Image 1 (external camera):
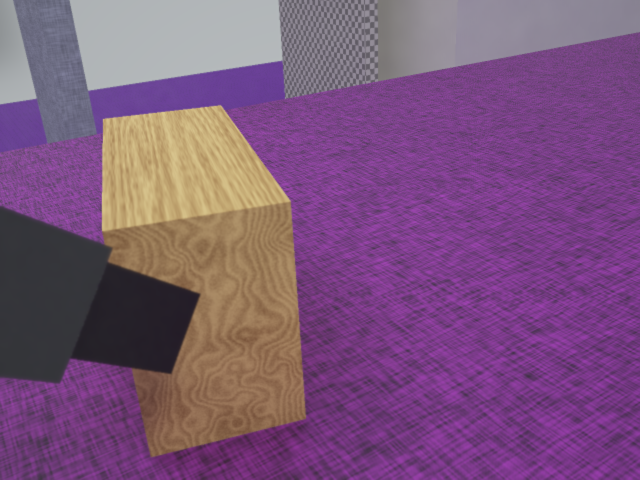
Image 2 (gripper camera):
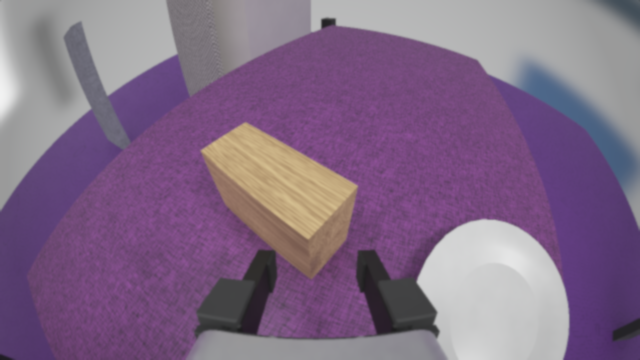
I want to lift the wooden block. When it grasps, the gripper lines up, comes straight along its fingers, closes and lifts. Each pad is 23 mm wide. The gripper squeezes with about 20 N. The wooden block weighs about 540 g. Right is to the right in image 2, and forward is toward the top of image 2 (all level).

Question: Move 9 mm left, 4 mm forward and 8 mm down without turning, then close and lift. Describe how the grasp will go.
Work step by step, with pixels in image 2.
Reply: Open fingertips: [267, 261] and [343, 262]
Their height above the table: 73 mm
Way in: clear.
Between the pads: nothing. They close 3 mm short of it.
Answer: The fingers miss it, and close on air.

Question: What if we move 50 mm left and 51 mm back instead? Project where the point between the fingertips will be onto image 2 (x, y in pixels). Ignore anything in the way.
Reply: [240, 329]

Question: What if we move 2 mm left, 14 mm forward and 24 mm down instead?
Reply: [313, 258]

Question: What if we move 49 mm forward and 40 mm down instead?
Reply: [317, 232]
